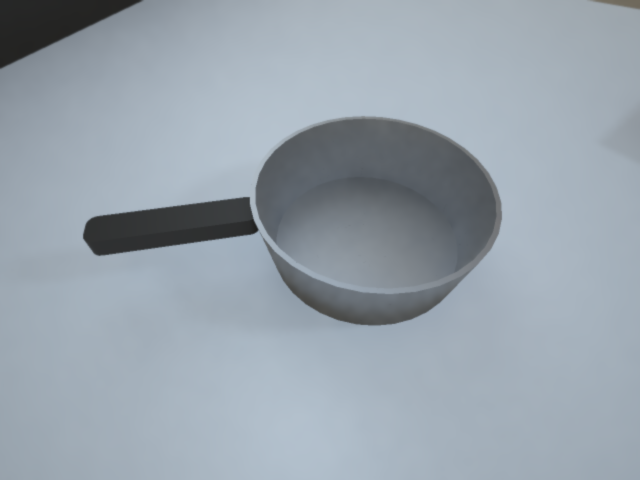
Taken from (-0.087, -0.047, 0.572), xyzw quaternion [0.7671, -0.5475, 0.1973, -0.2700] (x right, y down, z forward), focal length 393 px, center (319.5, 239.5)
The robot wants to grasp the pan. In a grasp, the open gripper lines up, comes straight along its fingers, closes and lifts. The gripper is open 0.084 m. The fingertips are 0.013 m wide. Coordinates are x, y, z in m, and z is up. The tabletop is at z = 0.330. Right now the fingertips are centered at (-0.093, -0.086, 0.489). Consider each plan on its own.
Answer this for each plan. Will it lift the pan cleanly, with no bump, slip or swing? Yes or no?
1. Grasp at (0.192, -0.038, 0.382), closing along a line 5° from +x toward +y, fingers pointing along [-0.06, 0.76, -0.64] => No
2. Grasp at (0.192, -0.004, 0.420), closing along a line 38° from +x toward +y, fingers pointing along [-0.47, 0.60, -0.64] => No
